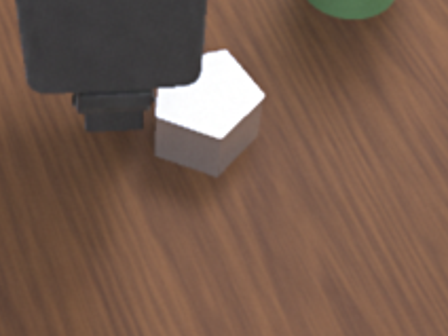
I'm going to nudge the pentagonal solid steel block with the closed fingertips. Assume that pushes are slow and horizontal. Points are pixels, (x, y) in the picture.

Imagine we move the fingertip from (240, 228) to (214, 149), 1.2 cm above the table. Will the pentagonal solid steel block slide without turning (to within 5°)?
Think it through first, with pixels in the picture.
In the picture, it goes mostly up.
The center of mass is at (203, 112).
The push's line passes through the center of mass.
Pushing up, through the center of mass, slides it with almost no turn.
Answer: Yes.
